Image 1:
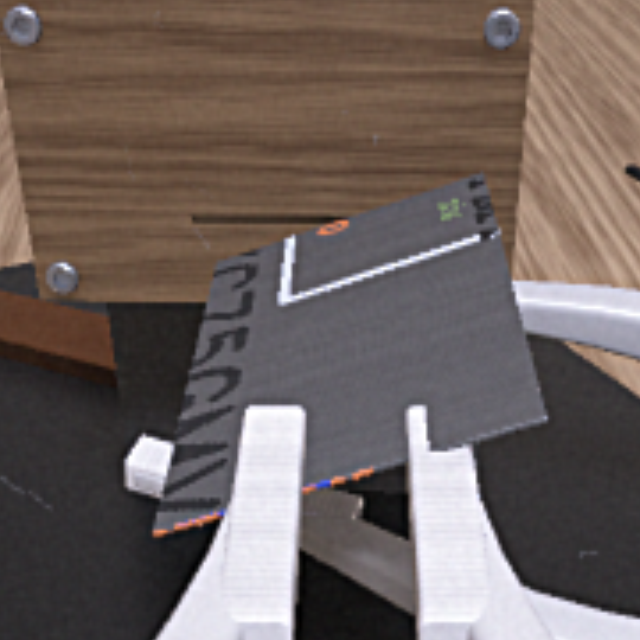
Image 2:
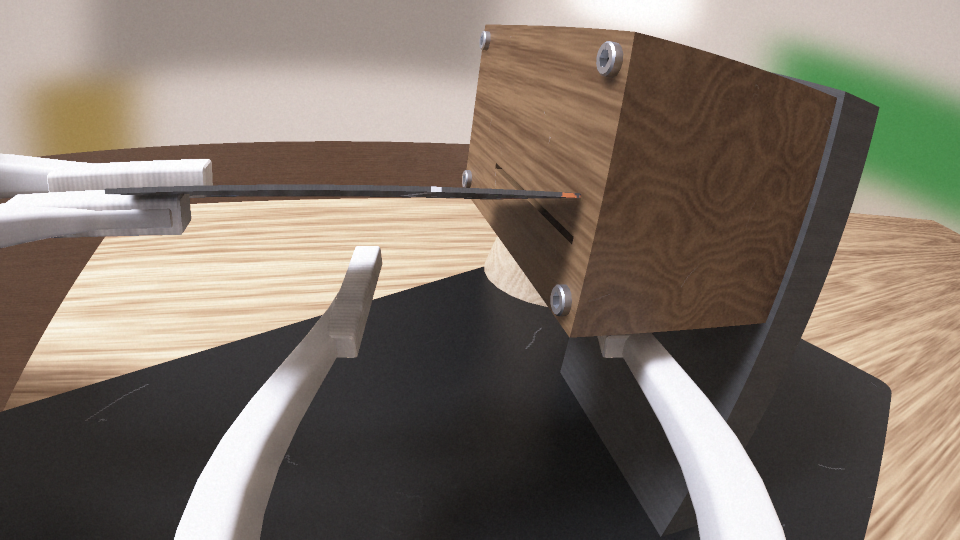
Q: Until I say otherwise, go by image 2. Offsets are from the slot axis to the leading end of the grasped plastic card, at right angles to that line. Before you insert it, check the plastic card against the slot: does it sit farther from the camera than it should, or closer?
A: Closer

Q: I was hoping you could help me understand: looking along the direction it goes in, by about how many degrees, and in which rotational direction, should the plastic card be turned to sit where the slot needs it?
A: 20° clockwise

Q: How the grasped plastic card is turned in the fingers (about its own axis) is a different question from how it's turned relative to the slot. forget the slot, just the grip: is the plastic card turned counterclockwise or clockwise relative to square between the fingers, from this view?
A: counterclockwise

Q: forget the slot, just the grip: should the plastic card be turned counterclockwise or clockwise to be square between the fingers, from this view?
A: clockwise

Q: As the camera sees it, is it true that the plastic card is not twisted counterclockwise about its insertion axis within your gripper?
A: No
